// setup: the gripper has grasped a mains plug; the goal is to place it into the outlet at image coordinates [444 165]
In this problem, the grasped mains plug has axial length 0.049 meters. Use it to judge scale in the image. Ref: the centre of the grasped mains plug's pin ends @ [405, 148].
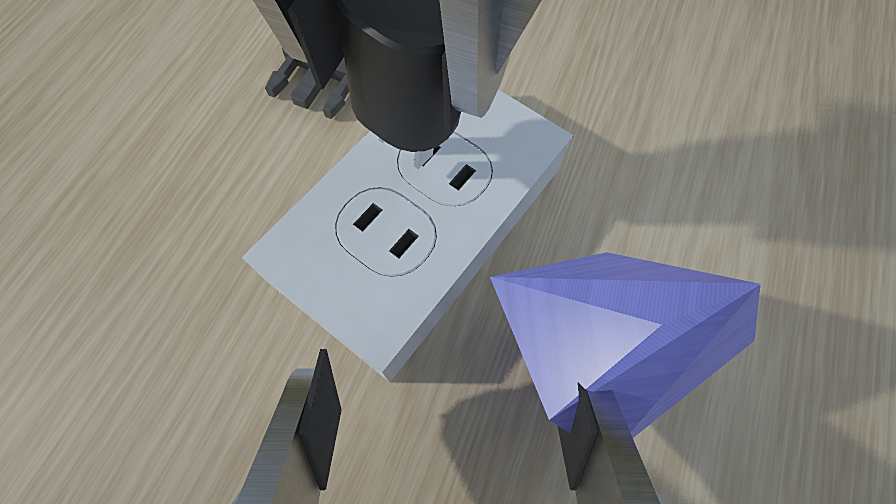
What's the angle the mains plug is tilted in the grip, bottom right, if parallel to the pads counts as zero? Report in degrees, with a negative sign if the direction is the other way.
-6
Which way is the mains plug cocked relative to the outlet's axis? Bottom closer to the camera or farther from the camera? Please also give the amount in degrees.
1° farther
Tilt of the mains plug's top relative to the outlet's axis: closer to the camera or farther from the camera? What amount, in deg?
1° closer
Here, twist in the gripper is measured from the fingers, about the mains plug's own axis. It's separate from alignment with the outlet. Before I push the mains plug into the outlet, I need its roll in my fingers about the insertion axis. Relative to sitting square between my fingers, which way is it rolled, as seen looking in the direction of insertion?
Clockwise
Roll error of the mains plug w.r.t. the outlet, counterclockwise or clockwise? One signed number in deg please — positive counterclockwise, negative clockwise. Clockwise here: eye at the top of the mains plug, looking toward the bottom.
0
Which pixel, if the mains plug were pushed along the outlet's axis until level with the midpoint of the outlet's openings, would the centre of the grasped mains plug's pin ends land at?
[406, 159]
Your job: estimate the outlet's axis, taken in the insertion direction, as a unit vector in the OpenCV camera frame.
[-0.02, 0.38, 0.93]
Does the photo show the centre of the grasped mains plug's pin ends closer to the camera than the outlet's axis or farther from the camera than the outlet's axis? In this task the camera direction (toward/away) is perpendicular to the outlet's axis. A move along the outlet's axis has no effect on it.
farther
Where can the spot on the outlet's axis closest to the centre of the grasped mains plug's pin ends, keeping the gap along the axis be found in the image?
[445, 154]
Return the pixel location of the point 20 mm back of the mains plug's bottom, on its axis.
[406, 100]
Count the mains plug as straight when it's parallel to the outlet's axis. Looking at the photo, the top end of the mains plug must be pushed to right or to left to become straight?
left
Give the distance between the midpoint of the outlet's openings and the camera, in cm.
13.8 cm
